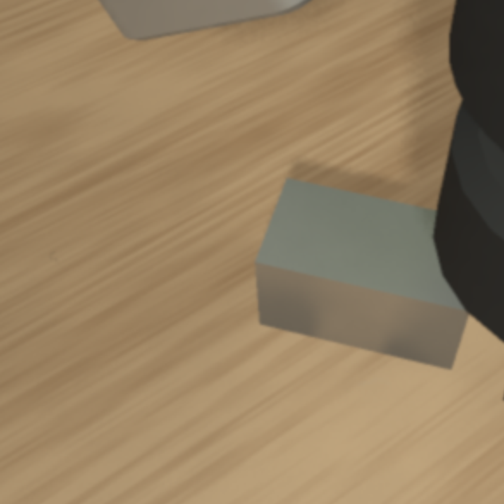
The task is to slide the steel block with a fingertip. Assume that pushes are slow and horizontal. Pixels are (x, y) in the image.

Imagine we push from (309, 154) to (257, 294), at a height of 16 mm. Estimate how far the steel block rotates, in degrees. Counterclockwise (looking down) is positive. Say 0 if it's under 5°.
56
